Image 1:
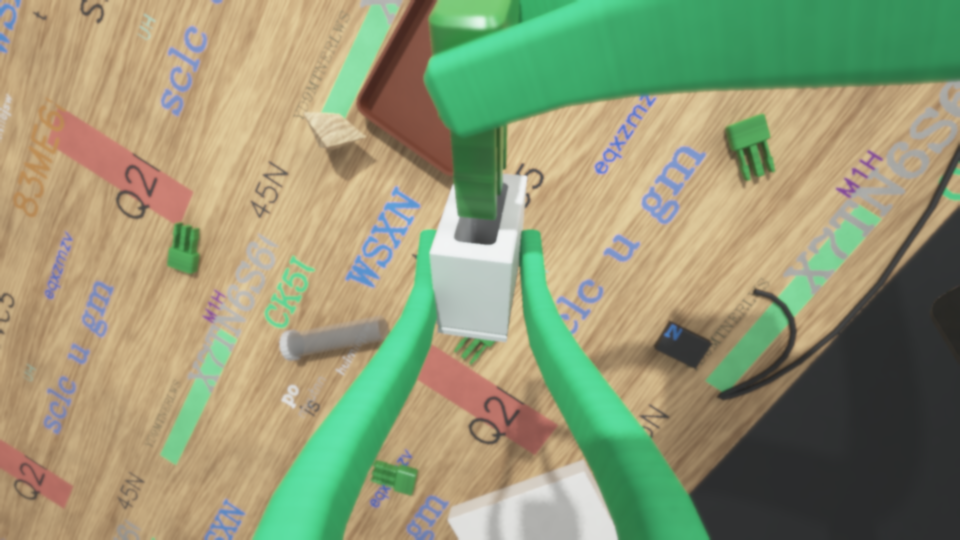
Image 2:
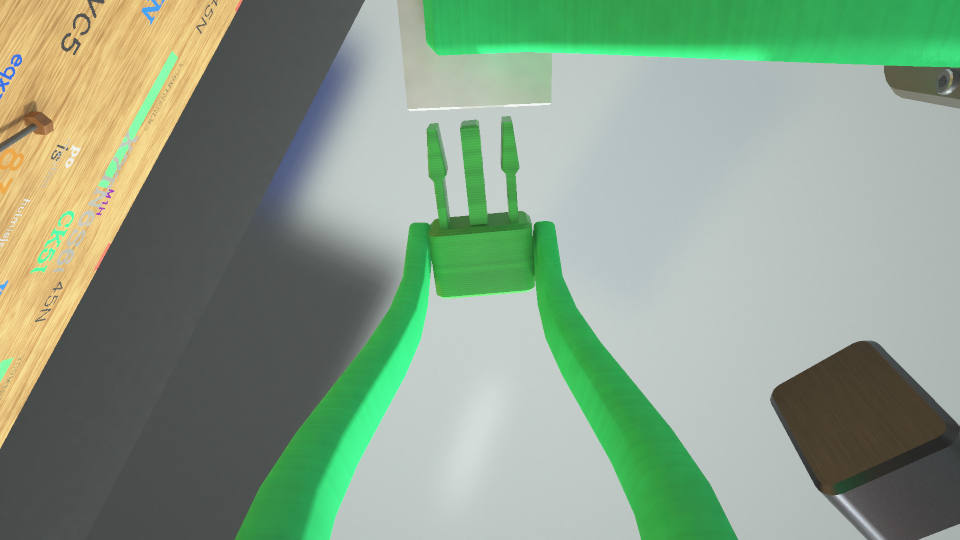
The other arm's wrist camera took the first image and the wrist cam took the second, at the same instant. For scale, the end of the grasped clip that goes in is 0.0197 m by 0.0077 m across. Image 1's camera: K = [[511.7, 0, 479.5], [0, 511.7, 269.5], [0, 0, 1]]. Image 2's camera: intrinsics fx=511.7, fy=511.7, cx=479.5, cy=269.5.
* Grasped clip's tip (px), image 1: [483, 189]
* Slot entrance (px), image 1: [482, 210]
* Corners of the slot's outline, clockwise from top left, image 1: [470, 178], [509, 182], [495, 246], [451, 241]
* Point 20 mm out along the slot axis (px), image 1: [482, 124]
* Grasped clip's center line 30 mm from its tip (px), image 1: [479, 46]
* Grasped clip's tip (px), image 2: [469, 122]
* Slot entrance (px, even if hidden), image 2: [479, 103]
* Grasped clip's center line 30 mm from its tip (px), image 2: [482, 252]
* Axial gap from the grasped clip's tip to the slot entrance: 3.8 mm
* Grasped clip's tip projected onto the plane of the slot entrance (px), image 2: [468, 103]
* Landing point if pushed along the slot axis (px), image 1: [483, 203]
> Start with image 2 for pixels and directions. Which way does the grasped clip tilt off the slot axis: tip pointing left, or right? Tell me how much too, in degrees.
Left, 3°
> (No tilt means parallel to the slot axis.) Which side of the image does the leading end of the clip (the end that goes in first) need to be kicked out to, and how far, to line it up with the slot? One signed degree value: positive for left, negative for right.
-3°
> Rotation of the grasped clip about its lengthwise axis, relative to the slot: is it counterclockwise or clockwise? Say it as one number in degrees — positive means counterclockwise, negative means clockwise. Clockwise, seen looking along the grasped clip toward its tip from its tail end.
0
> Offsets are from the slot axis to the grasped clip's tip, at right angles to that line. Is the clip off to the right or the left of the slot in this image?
The left
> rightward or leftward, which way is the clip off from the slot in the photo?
leftward
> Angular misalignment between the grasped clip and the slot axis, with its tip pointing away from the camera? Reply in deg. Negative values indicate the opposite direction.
-1
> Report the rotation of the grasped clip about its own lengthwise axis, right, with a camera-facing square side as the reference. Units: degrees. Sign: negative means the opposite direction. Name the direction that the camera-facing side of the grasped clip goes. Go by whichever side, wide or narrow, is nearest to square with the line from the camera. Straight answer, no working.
-2
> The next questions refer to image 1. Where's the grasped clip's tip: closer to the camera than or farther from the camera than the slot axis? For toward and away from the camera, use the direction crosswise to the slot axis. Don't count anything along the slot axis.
Farther
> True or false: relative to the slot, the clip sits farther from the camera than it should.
True
